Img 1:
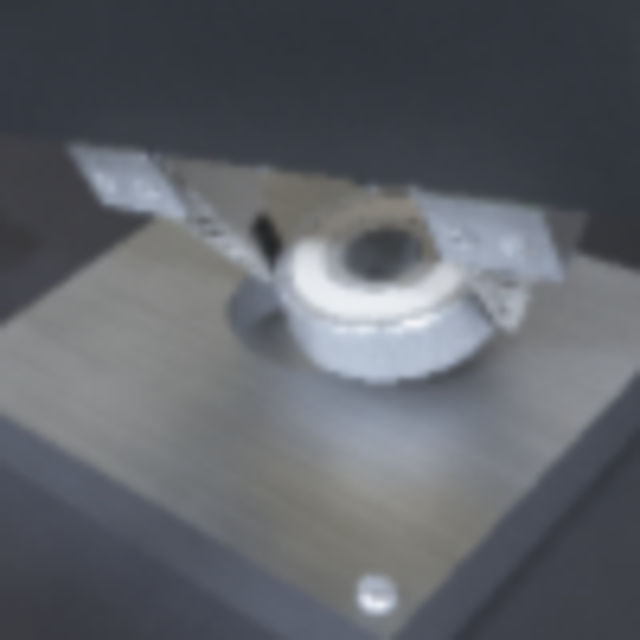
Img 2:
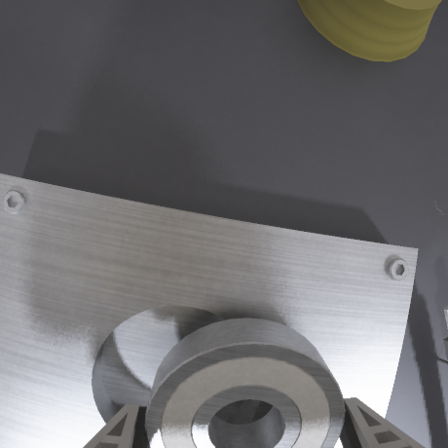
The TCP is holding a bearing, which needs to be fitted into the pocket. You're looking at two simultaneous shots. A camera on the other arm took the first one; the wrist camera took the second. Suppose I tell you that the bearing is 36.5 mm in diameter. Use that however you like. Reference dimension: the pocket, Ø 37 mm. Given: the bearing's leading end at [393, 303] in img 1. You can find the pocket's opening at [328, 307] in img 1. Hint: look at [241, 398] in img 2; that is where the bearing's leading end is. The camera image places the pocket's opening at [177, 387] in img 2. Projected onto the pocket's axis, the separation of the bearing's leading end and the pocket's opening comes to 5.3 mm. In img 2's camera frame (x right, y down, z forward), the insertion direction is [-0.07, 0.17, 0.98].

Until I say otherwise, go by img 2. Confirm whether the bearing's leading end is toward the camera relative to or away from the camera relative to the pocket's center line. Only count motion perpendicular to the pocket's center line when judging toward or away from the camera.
away
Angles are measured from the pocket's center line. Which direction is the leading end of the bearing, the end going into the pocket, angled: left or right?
right
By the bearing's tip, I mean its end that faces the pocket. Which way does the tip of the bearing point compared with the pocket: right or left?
Right
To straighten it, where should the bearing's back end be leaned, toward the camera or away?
It should be leaned toward the camera.
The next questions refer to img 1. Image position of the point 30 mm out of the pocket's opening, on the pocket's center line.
[318, 167]
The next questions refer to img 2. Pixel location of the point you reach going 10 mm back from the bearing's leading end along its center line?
[246, 425]
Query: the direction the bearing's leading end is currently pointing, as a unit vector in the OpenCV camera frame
[0.00, 0.01, 1.00]
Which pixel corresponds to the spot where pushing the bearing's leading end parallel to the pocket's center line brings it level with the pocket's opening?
[238, 389]
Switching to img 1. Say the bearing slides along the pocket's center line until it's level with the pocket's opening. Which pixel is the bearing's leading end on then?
[394, 327]
